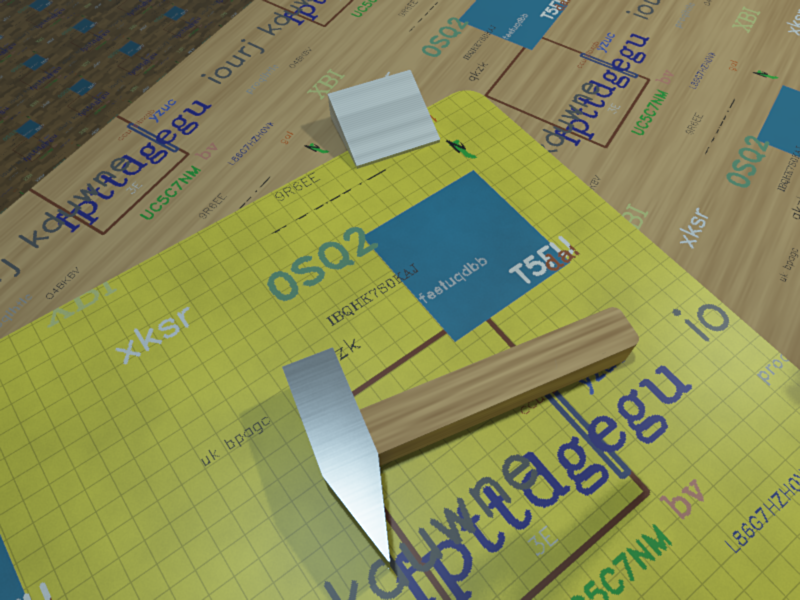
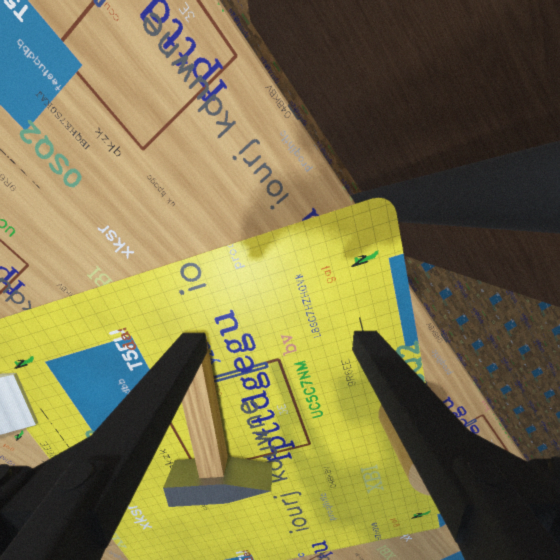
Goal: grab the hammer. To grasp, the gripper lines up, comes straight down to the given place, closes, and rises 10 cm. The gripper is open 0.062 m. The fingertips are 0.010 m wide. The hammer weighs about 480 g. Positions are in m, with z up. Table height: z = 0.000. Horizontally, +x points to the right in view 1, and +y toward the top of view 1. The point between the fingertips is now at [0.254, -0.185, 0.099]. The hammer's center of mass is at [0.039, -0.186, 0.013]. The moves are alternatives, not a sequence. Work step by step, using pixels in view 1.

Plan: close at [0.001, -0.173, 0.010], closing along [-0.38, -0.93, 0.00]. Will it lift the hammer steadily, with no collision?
Open fingertips: [246, 470] and [305, 359]
Their height above the table: 0.010 m
Way in: clear.
The fingers overlap it by 0.016 m from their tips.
They meet a corner or a slope.
That's too steep for friction to hold.
Answer: No.

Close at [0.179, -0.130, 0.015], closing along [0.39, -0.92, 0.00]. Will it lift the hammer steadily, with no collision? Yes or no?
Open fingertips: [593, 283] and [658, 380]
Their height above the table: 0.015 m
Way in: clear.
The fingers overlap it by 0.005 m from their tips.
Width at the pads: 0.023 m
Once gripped, the pads press on it head-on.
Weight: about 480 g
Center of mass: [354, 435], 0.150 m horizontally from the middle of where it's gripped
That's more twist than the pads can resist.
Answer: No
